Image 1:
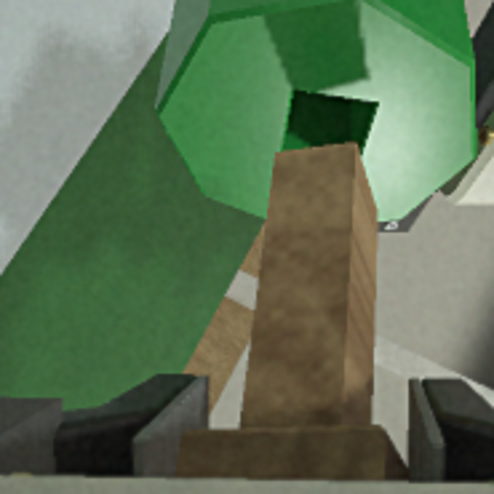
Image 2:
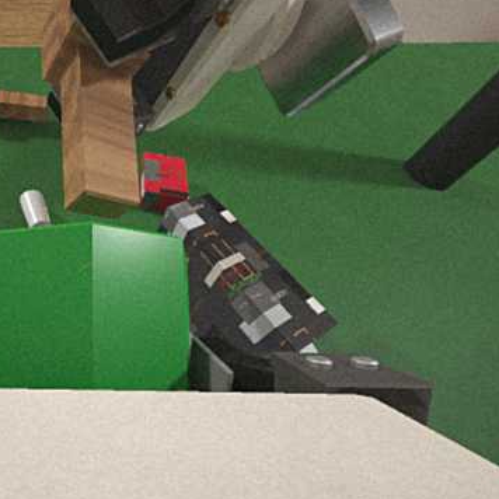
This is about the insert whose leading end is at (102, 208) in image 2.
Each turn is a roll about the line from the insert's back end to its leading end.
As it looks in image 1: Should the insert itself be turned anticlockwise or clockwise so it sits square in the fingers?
clockwise
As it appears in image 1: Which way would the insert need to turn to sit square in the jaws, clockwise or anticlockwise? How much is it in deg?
13 deg clockwise
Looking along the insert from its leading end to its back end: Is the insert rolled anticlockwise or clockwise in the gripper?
clockwise
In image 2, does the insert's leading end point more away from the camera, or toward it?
toward
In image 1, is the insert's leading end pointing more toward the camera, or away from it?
away
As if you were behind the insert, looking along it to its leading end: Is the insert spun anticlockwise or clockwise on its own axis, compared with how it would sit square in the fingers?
anticlockwise
